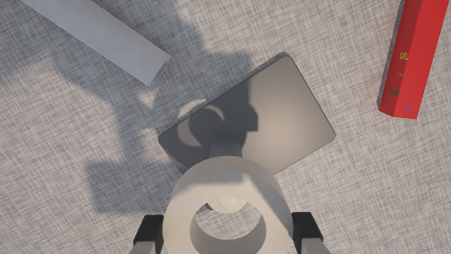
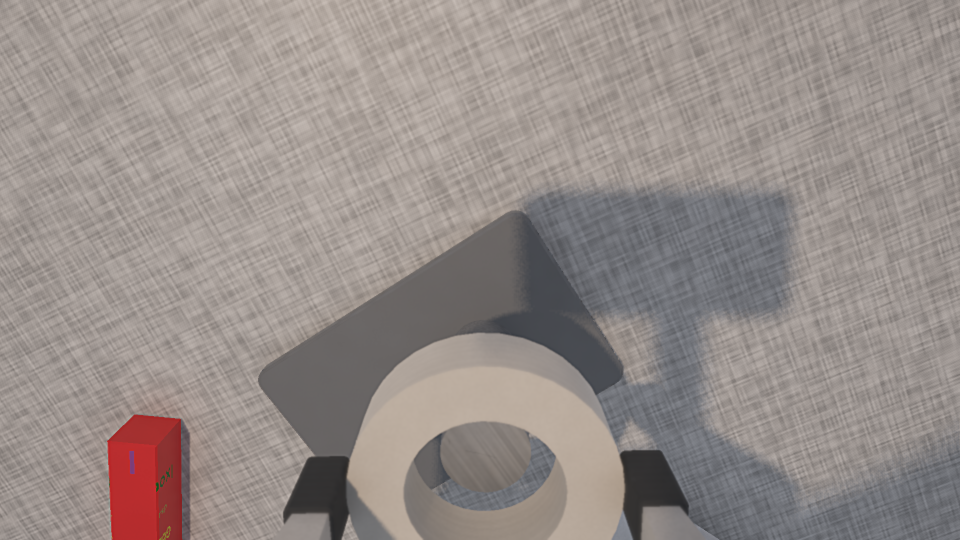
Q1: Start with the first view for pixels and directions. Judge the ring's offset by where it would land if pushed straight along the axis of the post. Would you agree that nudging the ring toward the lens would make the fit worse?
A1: No
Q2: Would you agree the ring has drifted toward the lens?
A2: No
